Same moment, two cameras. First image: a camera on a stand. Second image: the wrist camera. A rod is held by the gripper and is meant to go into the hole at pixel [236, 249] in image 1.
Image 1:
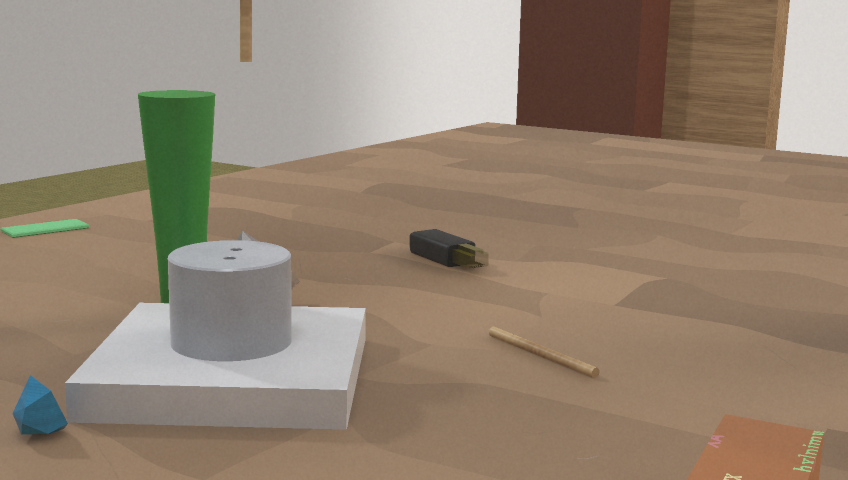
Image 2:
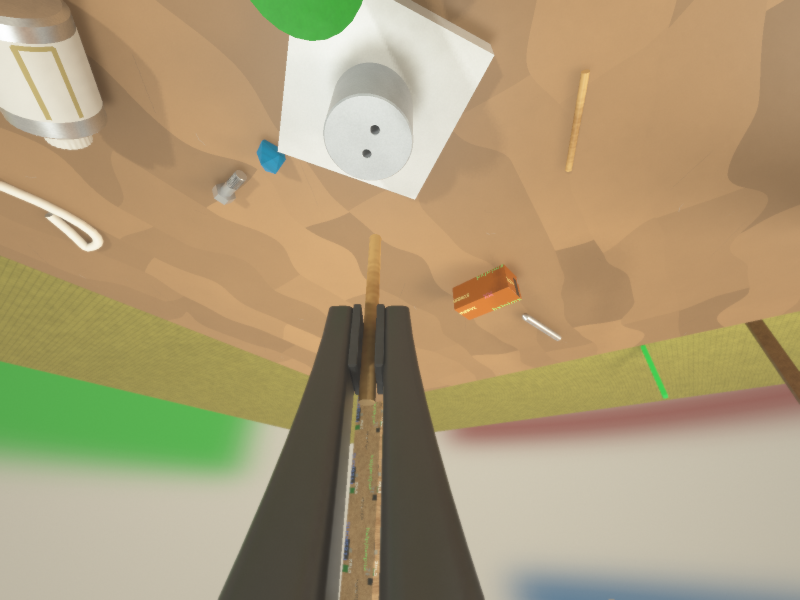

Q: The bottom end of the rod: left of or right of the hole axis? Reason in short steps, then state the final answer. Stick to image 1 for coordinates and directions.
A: Tip at (246, 62), hole at (236, 249)
Gap along the axis ≈ 66.2 mm
Pushed straight in, it lands at (249, 250)
Its miss has a component of 12.8 px right
Scale that way ≈ 2.85 px/mm
Offset = 12.8 / 2.85 = 4.5 mm
Answer: Right
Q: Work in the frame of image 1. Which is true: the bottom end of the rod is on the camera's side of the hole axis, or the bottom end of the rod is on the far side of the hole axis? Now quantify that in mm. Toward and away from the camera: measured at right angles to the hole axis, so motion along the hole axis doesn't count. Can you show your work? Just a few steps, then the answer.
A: Image 1: tip at (246, 62), hole at (236, 249)
Image 2: tip at (375, 238), hole at (375, 130)
Let g be the gap along the axis, d the offset away from image 1's camera, and s the offset to the right in image 1
s ≈ 4.5 mm
In image 1 it looks 63.8 mm out along the axis: 0.97 g + 0.24 d = 63.8
In image 2 it looks 33.4 mm out along the axis: 0.48 g - 0.88 d + 0.03 s = 33.4
Solving: g = 66.2 mm, d = -1.7 mm
Answer: Camera's side, 1.7 mm
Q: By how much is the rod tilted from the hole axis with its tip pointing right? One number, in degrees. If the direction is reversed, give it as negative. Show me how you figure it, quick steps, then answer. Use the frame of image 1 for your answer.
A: Tip at (246, 62)
10 mm back along its center line: (246, 32)
If it were straight, that would be at (245, 32)
The difference has a component of 0.4 px right
At about 2.98 px/mm, that's 0.4 / 2.98 = 0.1 mm
Its tail end leans asin(0.1 / 10) = 1° that way, so its tip points left
Answer: -1
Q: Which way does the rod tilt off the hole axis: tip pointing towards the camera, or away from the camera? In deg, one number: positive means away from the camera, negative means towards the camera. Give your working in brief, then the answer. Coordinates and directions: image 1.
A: If it were straight, the rod would be seen about 86° from end-on
It's seen about 90° from end-on
Its tail end leans 90 - 86 = 4° away from the camera, so its tip points towards the camera
Answer: -4
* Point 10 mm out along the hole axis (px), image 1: (235, 221)
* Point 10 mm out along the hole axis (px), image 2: (373, 142)
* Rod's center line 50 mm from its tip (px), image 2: (368, 370)
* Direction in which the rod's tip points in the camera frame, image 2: [-0.01, -0.78, 0.62]
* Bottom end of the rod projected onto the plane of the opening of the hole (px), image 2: (384, 136)
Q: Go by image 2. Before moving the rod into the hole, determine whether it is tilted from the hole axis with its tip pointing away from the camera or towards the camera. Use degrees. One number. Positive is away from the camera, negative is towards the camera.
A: 4
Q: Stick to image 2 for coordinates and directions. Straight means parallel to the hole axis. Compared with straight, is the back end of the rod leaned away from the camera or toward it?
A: Toward the camera
